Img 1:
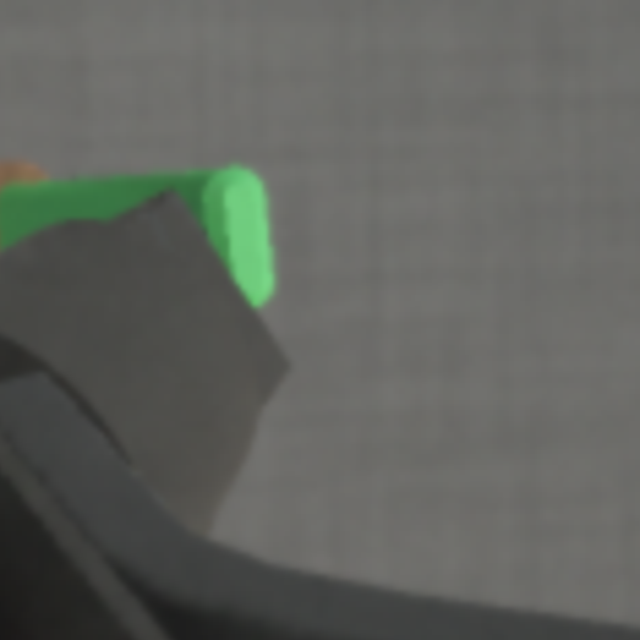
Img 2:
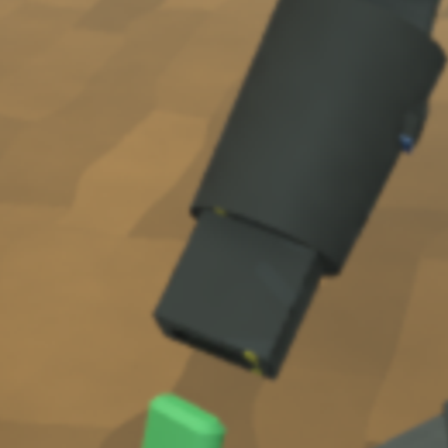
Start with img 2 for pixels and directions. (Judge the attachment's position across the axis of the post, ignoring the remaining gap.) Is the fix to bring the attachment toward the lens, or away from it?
Toward the lens, 8.6 mm.
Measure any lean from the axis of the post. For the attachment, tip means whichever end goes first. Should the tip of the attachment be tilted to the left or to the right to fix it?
The tip should be tilted to the right.
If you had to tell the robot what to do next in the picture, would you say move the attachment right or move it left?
I'd say move it left.
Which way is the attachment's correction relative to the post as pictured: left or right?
Left
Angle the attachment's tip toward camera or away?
away
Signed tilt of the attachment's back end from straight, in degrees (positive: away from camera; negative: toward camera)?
+31.9°
